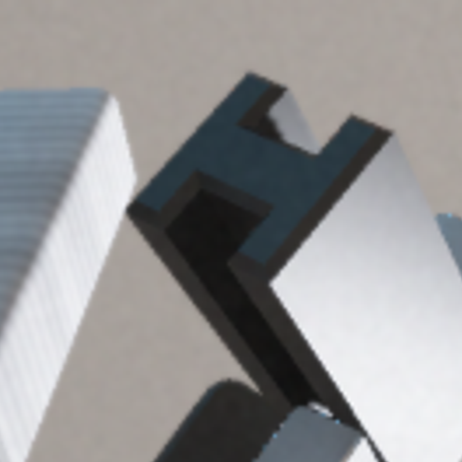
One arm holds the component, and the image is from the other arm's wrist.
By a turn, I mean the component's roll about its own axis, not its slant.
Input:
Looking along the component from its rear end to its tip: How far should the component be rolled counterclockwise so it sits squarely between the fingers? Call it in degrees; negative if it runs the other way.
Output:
-4.1
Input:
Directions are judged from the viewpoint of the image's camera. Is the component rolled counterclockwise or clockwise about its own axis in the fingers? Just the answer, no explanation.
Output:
Clockwise
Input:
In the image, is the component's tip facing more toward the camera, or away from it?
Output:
Toward
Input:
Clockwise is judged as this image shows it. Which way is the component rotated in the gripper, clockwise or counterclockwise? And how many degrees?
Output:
Clockwise, 4.1°
